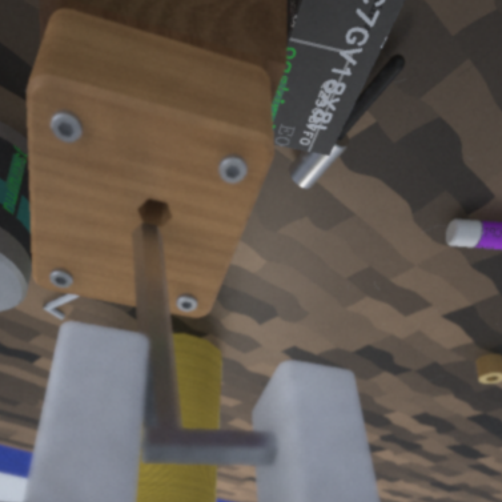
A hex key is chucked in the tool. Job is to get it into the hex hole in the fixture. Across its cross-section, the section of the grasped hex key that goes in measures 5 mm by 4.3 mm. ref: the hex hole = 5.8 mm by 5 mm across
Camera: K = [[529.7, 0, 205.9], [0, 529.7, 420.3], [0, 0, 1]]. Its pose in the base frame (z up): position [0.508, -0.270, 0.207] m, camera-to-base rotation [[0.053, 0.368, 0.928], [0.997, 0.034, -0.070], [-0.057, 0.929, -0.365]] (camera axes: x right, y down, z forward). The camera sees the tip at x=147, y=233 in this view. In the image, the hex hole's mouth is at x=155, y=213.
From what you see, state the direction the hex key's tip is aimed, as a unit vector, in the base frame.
[0.19, -0.18, -0.97]
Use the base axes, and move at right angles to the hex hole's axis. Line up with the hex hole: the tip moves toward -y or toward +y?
+y
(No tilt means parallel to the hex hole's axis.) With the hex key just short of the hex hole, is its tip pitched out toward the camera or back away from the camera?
Back away from the camera
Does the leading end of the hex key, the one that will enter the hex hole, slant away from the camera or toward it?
away
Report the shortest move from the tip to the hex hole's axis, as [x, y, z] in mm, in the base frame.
[-2.5, 1.5, -0.4]
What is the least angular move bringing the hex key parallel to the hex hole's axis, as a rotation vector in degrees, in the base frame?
[8, 3, 1]
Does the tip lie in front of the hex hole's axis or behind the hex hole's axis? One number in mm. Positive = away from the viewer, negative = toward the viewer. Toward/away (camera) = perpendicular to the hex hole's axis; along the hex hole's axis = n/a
2.8
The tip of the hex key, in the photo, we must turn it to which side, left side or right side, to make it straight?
right
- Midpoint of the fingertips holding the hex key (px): x=204, y=375
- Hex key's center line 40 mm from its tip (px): x=164, y=443
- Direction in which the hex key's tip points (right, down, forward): [-0.11, -0.84, 0.54]
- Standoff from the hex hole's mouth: 1.8 mm
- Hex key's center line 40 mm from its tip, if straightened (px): x=123, y=454
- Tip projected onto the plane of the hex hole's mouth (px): x=147, y=226
